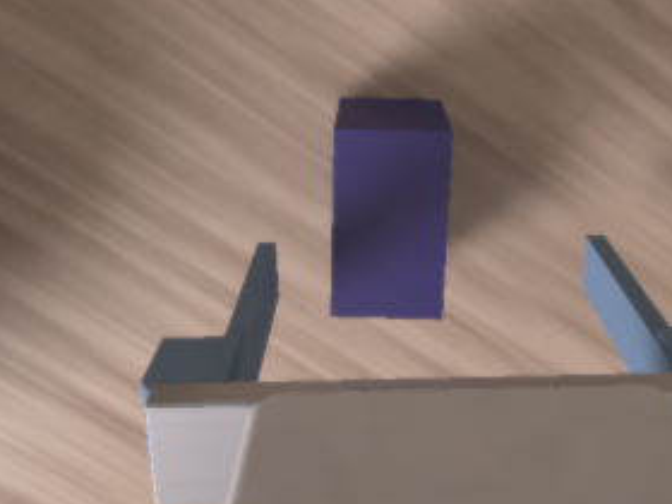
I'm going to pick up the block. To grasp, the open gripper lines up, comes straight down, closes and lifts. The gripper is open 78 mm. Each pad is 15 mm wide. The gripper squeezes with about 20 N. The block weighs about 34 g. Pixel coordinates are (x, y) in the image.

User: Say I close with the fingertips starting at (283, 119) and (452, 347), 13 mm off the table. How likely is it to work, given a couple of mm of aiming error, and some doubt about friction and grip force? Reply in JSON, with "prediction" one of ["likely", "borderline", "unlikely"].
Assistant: {"prediction": "borderline"}
